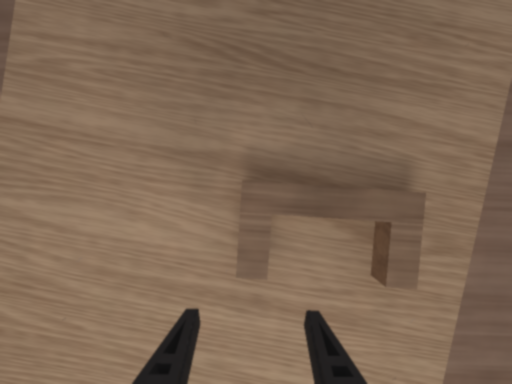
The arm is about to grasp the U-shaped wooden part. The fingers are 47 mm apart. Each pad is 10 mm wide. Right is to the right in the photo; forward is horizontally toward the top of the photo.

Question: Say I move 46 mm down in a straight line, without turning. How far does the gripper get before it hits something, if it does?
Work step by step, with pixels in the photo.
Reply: Path of the gripper's tip: (252, 317) to (253, 276)
Height above the table: 54 mm to 8 mm
Nothing is in the way.
Answer: All the way
